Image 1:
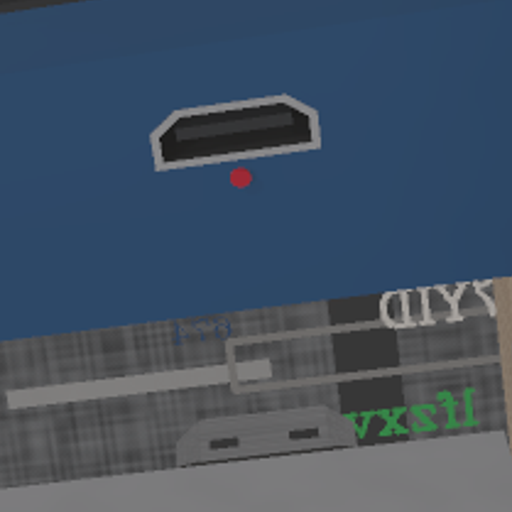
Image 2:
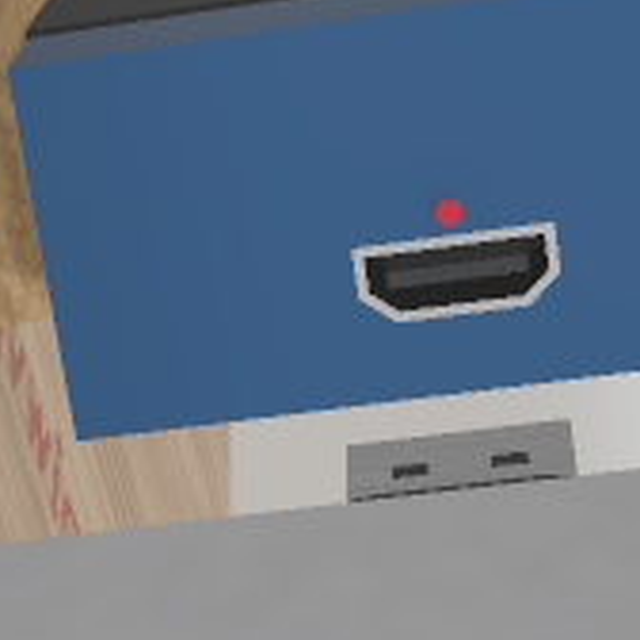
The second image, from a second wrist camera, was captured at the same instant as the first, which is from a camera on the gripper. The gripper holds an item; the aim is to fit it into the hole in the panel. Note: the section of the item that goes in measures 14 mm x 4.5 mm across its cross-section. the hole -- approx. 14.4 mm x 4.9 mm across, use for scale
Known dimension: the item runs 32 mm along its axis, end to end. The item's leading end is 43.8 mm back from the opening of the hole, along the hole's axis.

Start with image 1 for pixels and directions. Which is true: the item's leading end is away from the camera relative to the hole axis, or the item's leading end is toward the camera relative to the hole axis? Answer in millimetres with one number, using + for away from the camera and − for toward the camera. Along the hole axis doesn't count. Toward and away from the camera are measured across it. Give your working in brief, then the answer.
Image 1: tip at x=264, y=435, hole at x=234, y=131
Image 2: tip at x=462, y=460, hole at x=457, y=274
Let g be the gap along the axis, d the offset away from image 1's camera, and s the offset to the right in image 1
s ≈ 0.1 mm
In image 1 it looks 24.2 mm out along the axis: 0.53 g + 0.85 d = 24.2
In image 2 it looks 11.7 mm out along the axis: 0.29 g - 0.96 d + 0.06 s = 11.7
Solving: g = 43.9 mm, d = 1.1 mm
=> 1.1

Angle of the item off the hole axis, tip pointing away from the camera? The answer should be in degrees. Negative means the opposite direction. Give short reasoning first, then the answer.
If it were straight, the item would be seen about 41° from end-on
It's seen about 31° from end-on
Its rear end leans 41 - 31 = 10° toward the camera, so its tip points away from the camera
=> 10

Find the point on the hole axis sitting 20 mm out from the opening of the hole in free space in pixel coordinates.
x=245, y=251

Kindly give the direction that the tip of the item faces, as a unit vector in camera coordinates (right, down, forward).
[0.09, -0.48, 0.88]

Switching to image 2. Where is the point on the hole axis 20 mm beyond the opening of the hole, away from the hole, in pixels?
x=460, y=355

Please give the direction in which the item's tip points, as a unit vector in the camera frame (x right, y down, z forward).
[0.09, -0.48, 0.88]

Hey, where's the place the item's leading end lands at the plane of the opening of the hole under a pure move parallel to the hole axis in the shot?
x=455, y=262

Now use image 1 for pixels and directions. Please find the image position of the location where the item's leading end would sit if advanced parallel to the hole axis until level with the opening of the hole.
x=235, y=139
